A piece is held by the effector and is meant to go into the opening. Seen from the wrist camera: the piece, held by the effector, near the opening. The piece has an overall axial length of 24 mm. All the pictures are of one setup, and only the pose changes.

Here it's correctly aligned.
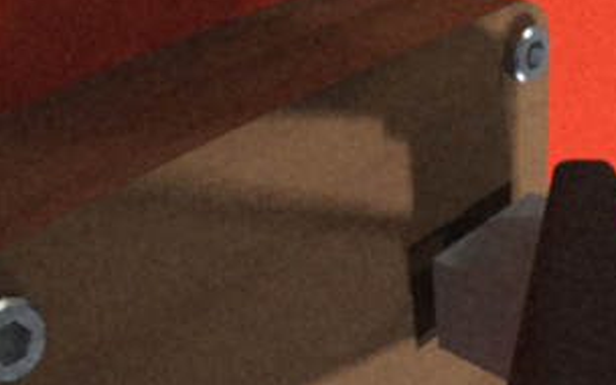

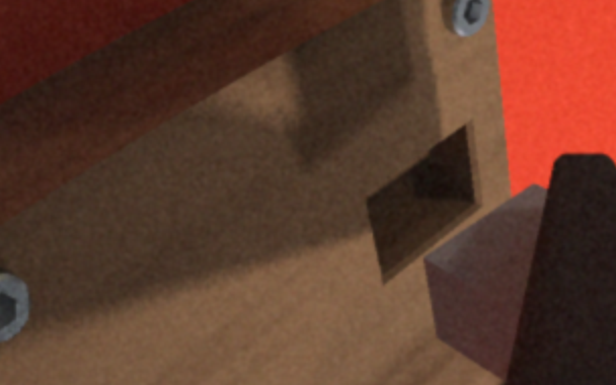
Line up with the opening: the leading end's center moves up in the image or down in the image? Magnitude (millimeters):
up, 3.4 mm
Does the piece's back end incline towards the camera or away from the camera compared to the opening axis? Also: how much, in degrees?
towards, 4°
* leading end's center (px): (485, 259)
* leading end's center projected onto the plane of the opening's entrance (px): (402, 221)

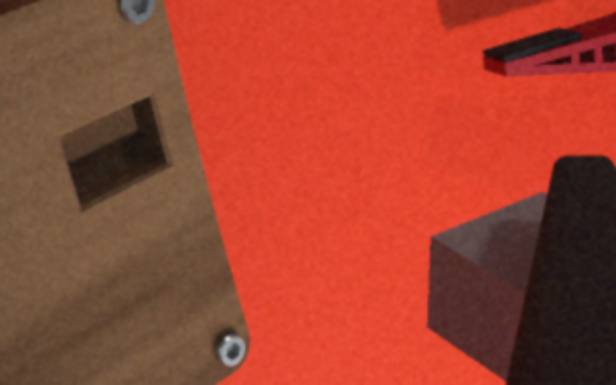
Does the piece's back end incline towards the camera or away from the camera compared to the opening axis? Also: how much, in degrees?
towards, 1°
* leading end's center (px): (485, 257)
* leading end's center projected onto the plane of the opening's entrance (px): (143, 155)

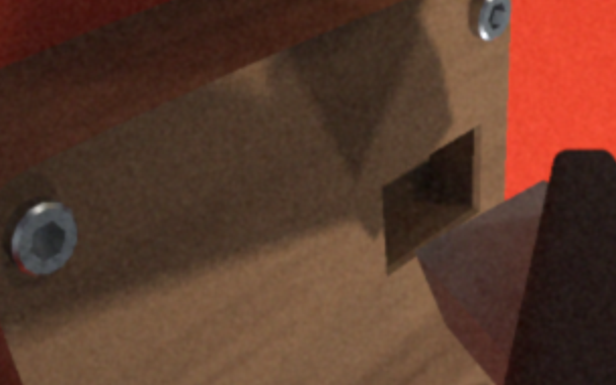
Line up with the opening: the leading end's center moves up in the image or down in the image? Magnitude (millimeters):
up, 3.2 mm
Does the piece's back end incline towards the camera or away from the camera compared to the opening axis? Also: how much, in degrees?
towards, 24°
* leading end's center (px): (493, 253)
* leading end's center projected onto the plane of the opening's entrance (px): (408, 215)

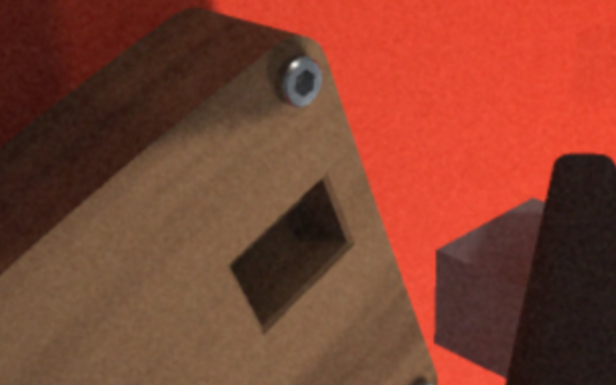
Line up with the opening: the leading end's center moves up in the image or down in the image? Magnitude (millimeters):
down, 7.9 mm
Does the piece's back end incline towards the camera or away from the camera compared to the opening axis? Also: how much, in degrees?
0°
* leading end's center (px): (484, 268)
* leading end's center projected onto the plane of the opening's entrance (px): (301, 188)

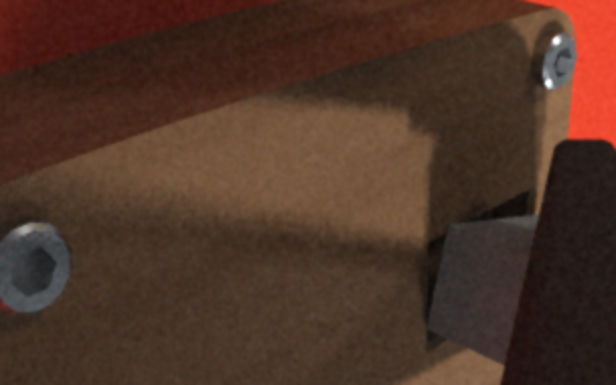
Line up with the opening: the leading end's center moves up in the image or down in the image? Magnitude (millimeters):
up, 0.2 mm
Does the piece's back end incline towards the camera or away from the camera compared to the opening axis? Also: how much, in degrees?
0°
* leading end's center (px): (484, 268)
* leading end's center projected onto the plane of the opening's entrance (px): (482, 268)
